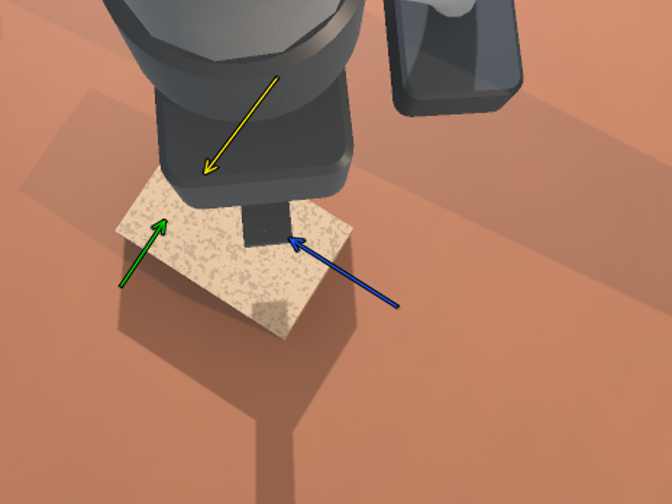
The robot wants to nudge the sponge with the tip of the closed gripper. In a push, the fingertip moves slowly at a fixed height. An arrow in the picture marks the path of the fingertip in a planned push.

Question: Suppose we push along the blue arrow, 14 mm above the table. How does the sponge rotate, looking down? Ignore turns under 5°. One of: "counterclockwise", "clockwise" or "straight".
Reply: counterclockwise
